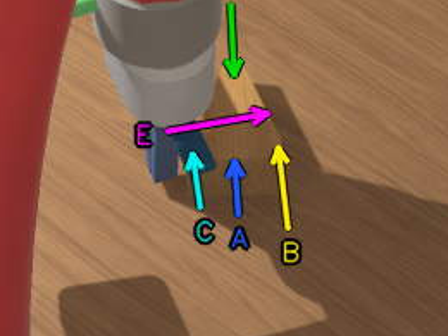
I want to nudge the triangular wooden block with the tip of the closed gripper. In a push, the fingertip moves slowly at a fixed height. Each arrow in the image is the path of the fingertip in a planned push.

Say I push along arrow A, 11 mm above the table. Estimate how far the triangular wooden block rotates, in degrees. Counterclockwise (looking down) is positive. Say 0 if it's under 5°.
0
